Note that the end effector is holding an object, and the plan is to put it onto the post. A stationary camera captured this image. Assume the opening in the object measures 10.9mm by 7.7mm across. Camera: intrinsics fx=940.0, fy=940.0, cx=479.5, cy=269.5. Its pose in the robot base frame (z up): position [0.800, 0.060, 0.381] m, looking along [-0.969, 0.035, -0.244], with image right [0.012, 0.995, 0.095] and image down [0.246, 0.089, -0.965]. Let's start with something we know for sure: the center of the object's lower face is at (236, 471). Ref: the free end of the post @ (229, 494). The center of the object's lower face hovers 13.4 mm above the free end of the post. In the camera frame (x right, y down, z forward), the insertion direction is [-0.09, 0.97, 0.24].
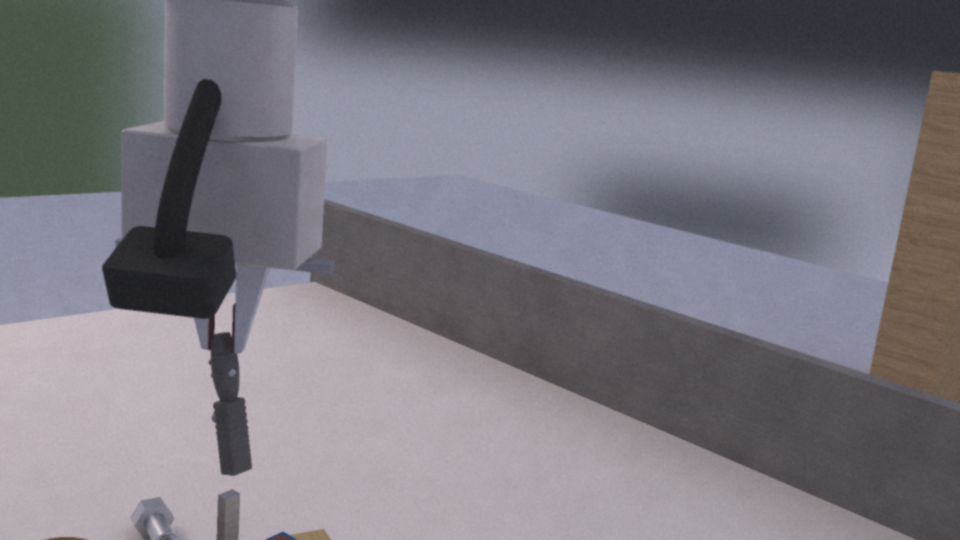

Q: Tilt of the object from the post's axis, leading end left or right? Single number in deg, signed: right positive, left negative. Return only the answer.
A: +8
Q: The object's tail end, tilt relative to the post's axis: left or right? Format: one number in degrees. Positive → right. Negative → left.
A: -8
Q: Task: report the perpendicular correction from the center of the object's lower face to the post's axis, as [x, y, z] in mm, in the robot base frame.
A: [1.7, -3.5, 0.0]
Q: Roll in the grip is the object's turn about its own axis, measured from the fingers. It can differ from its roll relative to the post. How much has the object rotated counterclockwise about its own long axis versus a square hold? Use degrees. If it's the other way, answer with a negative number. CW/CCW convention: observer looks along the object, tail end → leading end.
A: -28
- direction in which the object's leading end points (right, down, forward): [0.09, 0.99, 0.08]
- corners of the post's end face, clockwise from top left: (217, 494), (232, 489), (240, 493), (225, 499)
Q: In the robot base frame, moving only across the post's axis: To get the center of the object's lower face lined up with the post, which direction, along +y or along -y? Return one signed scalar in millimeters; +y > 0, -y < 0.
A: -3.5
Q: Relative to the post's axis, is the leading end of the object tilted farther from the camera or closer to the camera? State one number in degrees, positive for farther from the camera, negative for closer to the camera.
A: -12
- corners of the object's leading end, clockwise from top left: (220, 474), (239, 467), (253, 468), (234, 476)
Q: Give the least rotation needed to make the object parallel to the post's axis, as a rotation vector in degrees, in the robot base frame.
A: [-10, 9, 0]
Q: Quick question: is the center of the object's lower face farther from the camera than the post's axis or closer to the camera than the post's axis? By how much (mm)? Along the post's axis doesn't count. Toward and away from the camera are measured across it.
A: 0.9 mm farther
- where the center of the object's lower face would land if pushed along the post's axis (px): (236, 493)
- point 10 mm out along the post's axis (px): (229, 478)
